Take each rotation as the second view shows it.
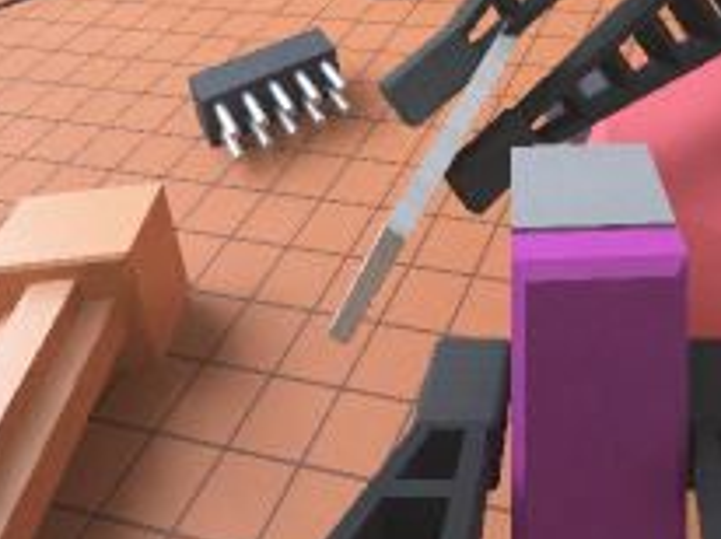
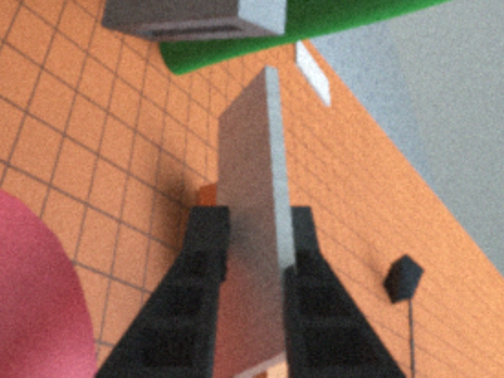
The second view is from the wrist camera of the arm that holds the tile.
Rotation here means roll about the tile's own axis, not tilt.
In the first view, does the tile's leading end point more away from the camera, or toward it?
Toward

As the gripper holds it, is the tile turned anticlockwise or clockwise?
Clockwise
